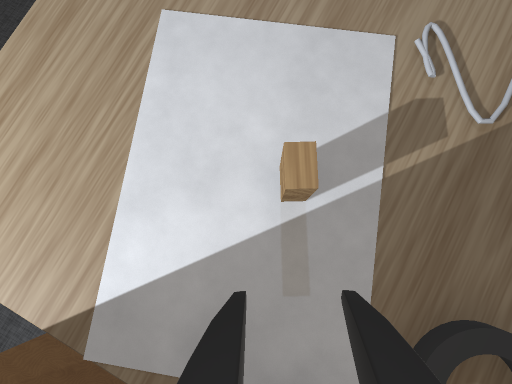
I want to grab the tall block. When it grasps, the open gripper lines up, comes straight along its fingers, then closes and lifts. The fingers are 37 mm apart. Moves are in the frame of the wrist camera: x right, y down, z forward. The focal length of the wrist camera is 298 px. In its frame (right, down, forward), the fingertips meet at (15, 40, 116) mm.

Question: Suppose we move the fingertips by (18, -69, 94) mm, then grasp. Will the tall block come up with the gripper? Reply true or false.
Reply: false

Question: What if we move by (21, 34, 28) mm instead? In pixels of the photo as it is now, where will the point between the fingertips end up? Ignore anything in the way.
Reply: (329, 345)

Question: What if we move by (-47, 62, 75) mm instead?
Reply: (206, 350)
